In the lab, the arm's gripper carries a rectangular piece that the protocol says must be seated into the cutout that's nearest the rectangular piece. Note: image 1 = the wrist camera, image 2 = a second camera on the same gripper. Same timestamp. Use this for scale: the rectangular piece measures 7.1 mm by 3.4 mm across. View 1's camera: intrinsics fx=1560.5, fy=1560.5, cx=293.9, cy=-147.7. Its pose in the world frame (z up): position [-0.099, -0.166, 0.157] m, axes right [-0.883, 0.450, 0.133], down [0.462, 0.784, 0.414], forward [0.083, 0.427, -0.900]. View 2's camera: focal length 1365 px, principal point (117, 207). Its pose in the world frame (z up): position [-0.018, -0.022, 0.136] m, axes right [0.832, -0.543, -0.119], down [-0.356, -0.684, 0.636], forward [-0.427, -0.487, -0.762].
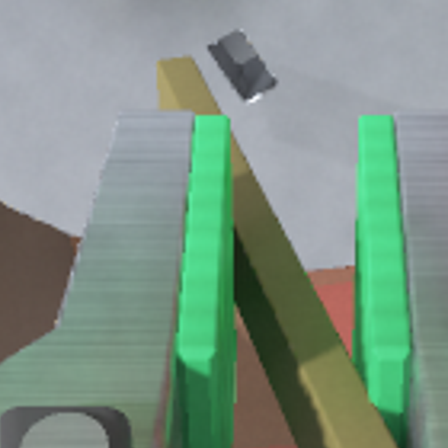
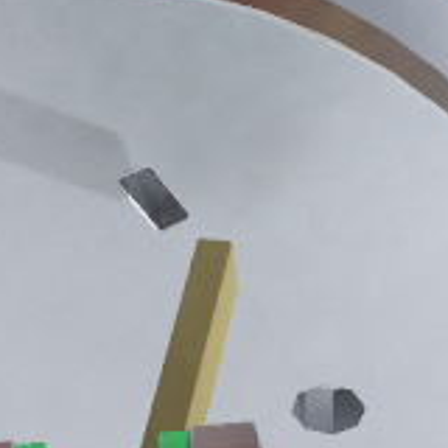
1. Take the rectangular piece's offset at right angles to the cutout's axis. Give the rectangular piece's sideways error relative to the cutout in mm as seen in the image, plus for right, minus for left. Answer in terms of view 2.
+6.9 mm
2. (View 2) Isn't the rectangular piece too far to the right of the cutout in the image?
Yes
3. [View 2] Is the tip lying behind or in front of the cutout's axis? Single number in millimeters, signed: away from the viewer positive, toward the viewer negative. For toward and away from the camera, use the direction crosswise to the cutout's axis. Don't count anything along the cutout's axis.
+1.0
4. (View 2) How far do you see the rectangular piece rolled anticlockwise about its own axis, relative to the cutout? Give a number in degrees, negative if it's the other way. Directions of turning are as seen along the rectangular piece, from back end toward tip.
-29
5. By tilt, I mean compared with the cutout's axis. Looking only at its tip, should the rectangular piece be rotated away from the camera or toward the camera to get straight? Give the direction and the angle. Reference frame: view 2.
Away from the camera, 9°
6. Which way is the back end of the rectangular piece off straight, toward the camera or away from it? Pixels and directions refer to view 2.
Away from the camera, by 9°.
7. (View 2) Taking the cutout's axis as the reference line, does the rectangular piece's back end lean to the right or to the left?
Left
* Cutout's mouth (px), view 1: (242, 67)
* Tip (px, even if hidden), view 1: (175, 92)
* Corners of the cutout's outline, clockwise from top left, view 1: (206, 48), (239, 30), (277, 85), (245, 103)
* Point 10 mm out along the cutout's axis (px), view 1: (253, 127)
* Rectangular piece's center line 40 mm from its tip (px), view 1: (296, 345)
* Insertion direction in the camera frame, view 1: [-0.13, -0.41, 0.90]
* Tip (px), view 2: (218, 261)
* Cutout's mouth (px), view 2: (154, 200)
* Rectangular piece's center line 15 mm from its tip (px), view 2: (185, 389)
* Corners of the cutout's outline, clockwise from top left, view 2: (117, 182), (148, 167), (189, 218), (159, 232)
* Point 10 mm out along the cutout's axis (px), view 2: (143, 268)
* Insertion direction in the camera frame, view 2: [0.12, -0.64, 0.76]
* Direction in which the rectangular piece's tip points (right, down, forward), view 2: [0.24, -0.73, 0.64]
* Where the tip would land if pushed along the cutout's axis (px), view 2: (222, 216)
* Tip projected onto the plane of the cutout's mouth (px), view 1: (171, 53)
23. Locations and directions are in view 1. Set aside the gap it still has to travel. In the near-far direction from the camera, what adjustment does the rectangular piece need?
Move it farther from the camera.
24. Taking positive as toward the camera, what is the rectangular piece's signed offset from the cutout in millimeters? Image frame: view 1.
+2.8 mm
